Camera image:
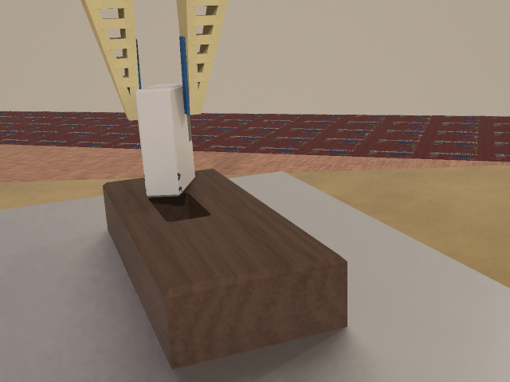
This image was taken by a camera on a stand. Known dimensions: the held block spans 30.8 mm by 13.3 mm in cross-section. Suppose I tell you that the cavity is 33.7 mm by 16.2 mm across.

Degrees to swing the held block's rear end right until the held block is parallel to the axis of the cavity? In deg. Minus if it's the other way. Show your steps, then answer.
Lower end at (172, 187)
30 mm back along its center line: (164, 112)
If it were straight, that would be at (165, 113)
The difference has a component of 0.9 px left
At about 2.59 px/mm, that's 0.9 / 2.59 = 0.3 mm
Its rear end leans asin(0.3 / 30) = 1° that way, so its lower end points right
=> 1

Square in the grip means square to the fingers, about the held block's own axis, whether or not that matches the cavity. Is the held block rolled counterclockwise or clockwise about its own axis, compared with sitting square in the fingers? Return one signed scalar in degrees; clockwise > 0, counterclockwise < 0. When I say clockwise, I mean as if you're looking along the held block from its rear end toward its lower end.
26

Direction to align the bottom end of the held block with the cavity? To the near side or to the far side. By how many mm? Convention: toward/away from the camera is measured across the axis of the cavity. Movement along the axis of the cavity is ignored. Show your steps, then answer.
Lower end at (172, 187), cavity at (178, 206)
Gap along the axis ≈ 1.6 mm
Pushed straight in, it lands at (172, 191)
Its miss has a component of 15.1 px to the far side
Scale that way ≈ 0.71 px/mm
Offset = 15.1 / 0.71 = 21.3 mm
=> 21.3 mm to the near side

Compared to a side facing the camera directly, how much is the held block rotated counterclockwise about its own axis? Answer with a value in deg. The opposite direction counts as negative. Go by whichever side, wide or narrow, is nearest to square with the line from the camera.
-14

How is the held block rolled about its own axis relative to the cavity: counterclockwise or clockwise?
clockwise

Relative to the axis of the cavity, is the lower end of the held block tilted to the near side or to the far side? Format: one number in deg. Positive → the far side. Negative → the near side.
-2

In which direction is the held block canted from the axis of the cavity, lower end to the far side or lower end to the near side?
near side
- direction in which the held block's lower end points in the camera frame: [0.06, 0.97, 0.24]
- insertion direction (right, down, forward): [0.04, 0.96, 0.27]
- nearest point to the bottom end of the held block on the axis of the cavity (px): (177, 201)
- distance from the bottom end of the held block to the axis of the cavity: 21.4 mm
